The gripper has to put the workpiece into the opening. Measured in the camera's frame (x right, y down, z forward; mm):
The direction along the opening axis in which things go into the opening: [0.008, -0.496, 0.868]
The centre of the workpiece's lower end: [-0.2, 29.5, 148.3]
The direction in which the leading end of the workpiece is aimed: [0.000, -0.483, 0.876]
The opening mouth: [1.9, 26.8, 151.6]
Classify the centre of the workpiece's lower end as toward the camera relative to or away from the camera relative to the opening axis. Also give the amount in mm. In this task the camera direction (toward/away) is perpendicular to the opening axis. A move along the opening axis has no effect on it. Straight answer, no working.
away, 1 mm
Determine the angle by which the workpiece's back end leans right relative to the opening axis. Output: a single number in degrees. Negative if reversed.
0.5
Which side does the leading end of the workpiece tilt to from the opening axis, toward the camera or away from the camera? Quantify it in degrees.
away, 0.9 deg
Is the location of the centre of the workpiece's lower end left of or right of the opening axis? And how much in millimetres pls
left, 2 mm
